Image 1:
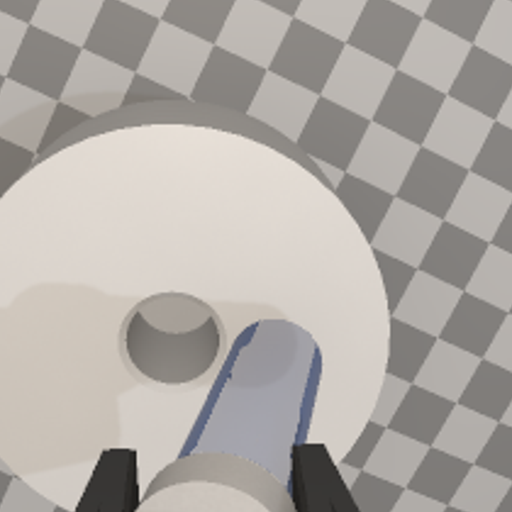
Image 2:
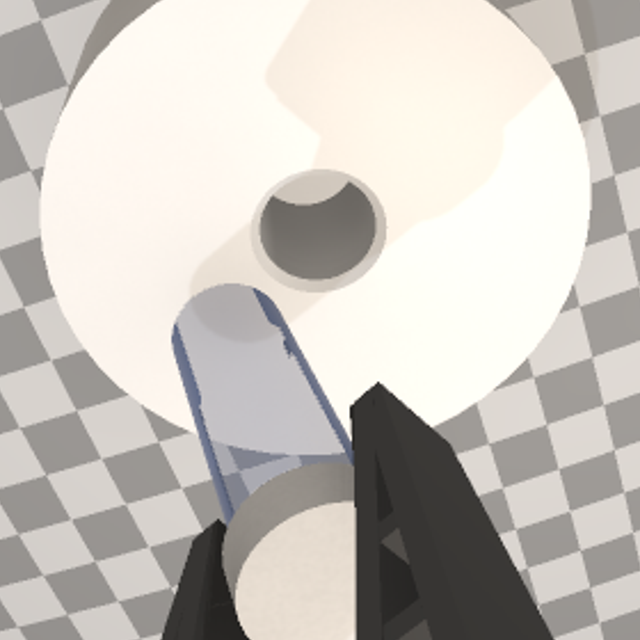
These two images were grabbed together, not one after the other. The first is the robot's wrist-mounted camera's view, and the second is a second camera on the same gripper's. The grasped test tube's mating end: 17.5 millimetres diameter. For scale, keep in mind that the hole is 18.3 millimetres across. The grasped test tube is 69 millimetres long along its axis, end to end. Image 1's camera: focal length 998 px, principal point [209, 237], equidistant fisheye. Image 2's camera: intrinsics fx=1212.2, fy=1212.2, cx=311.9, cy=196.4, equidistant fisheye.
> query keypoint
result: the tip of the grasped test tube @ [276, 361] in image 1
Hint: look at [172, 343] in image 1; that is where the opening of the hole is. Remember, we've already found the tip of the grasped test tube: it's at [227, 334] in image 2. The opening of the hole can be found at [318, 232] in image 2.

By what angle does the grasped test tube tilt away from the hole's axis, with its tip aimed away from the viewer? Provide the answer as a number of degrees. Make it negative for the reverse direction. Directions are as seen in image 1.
1

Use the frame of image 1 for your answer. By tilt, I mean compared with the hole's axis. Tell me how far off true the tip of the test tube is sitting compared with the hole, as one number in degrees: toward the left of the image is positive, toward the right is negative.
-11°

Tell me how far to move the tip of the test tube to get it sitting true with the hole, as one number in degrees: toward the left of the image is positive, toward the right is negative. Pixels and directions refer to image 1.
11°

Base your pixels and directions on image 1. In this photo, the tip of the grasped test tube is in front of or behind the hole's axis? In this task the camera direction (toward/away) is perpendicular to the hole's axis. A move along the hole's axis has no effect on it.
behind

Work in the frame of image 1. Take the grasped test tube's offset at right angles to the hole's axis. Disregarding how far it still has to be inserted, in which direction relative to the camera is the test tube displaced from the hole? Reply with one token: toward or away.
away
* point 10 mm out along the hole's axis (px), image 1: [171, 363]
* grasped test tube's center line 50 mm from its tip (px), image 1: [232, 485]
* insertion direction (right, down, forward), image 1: [-0.01, -0.25, 0.97]
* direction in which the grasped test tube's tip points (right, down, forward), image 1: [0.19, -0.24, 0.95]
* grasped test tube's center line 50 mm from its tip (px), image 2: [296, 498]
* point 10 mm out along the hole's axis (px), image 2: [324, 261]
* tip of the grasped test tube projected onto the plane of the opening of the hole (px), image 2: [226, 309]
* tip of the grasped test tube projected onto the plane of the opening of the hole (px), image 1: [273, 346]
